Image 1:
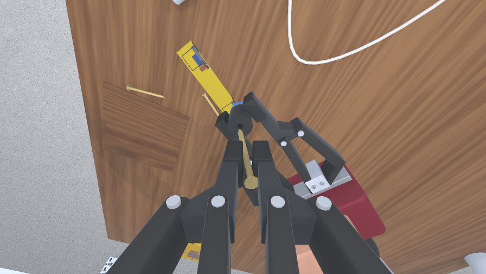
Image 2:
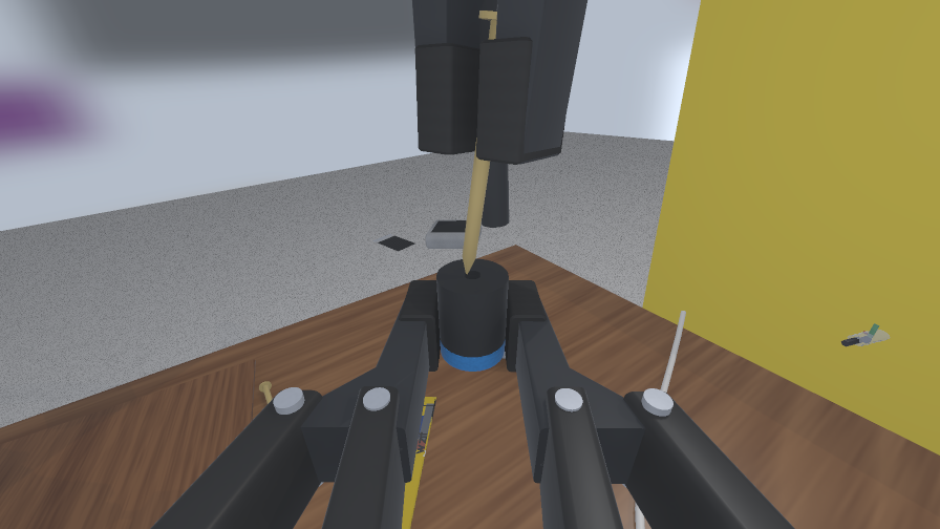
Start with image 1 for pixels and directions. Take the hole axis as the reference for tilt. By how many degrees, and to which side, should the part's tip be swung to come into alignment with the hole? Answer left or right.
9 degrees, right
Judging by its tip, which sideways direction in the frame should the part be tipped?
Right
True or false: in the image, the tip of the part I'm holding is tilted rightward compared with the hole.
False
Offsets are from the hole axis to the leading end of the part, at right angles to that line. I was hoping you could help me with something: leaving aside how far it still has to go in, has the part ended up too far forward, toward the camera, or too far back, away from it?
back
